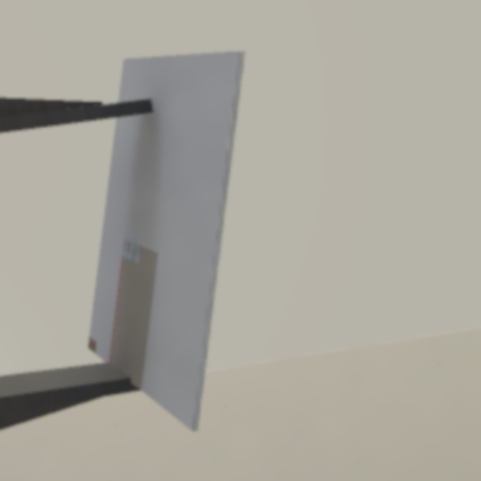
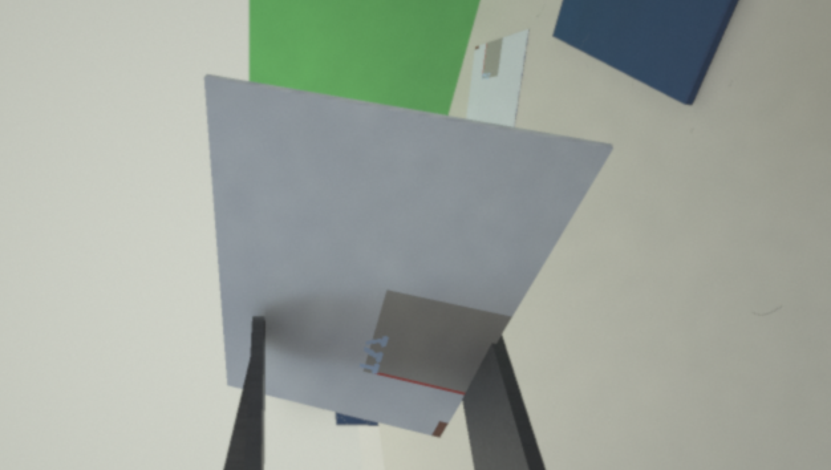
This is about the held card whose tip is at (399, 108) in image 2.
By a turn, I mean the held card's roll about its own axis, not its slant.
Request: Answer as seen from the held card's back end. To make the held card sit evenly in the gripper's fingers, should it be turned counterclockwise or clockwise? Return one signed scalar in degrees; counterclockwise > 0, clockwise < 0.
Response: -14

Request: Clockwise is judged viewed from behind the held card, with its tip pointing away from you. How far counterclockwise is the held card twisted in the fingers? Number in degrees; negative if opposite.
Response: 14

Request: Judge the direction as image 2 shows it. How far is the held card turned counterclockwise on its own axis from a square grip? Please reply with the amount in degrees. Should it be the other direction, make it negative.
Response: -14
